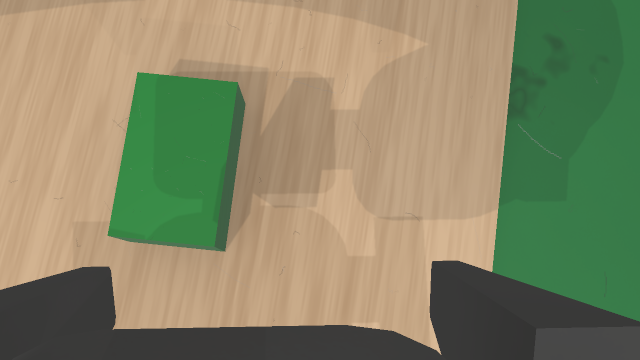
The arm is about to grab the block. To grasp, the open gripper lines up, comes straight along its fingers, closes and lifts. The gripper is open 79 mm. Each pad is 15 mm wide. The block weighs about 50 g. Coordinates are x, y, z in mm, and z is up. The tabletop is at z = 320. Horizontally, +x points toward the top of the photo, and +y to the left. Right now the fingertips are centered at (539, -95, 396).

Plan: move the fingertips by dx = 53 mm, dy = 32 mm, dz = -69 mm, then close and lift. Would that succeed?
Yes.

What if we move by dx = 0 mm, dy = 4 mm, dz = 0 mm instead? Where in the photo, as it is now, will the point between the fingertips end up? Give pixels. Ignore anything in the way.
(258, 291)

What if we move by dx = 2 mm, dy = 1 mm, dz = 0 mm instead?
(270, 281)
